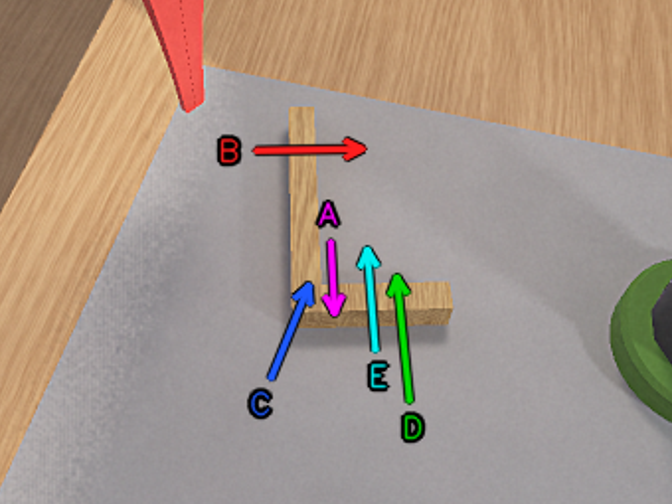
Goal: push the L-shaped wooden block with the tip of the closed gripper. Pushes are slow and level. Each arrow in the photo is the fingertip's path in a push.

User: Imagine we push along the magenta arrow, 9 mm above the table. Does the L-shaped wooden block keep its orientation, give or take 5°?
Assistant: Yes
